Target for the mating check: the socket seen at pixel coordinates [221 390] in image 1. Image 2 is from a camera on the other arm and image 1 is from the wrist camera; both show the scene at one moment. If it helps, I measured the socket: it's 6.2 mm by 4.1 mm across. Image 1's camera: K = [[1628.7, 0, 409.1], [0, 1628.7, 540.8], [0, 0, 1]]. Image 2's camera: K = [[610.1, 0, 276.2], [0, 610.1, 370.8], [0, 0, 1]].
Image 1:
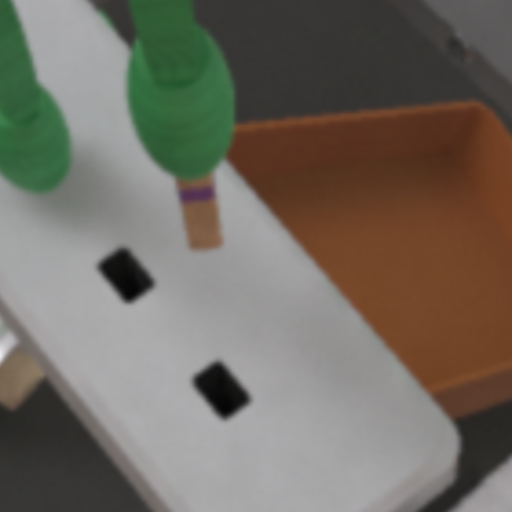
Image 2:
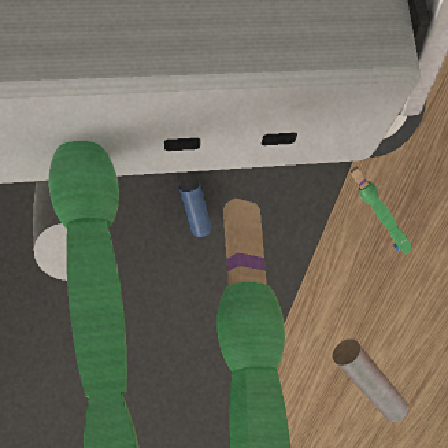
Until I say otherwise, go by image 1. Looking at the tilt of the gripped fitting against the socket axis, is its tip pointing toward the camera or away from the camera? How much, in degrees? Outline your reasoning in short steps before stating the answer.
If it were straight, the gripped fitting would be seen about 29° from end-on
It's seen about 33° from end-on
Its tail end leans 33 - 29 = 4° away from the camera, so its tip points toward the camera
So: 4° toward

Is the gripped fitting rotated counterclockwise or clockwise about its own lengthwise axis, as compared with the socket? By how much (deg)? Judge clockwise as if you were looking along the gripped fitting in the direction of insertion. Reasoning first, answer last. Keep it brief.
Across its tip, its midline runs from (190, 231) to (218, 228)
Matched to the socket, that would run from (193, 237) to (215, 222)
So it's rolled about 31° clockwise
So: 31° clockwise

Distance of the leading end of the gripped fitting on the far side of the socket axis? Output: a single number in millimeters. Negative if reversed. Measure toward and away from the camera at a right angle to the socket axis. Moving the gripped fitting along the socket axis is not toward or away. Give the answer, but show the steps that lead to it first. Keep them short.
Image 1: tip at (204, 230), socket at (221, 390)
Image 2: tip at (241, 204), socket at (279, 139)
Let g be the gap along the axis, d the offset away from image 1's camera, and s the offset to the right in image 1
s ≈ 1.7 mm
In image 1 it looks 15.6 mm out along the axis: 0.4 g + 0.92 d - 0.01 s = 15.6
In image 2 it looks 8.7 mm out along the axis: 0.89 g - 0.29 d - 0.35 s = 8.7
Solving: g = 14.0 mm, d = 10.9 mm
So: +10.9

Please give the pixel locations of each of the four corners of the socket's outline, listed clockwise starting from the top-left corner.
(187, 379), (219, 357), (254, 400), (223, 423)

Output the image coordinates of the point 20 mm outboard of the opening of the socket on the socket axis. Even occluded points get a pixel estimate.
(202, 306)

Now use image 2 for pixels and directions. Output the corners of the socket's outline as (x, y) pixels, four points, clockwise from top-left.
(263, 134), (298, 132), (294, 143), (260, 145)

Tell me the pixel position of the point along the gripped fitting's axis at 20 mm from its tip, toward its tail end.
(251, 325)

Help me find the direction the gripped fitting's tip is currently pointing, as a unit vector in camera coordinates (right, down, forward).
[-0.09, -0.98, 0.16]

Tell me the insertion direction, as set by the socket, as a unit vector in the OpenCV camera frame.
[-0.14, -0.98, 0.11]

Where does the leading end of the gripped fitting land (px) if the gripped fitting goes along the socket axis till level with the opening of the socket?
(230, 122)

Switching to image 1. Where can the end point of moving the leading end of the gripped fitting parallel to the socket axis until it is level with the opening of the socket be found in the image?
(217, 293)

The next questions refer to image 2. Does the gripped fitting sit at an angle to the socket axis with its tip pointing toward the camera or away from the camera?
Away

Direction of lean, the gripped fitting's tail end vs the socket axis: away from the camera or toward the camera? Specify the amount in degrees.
3° toward
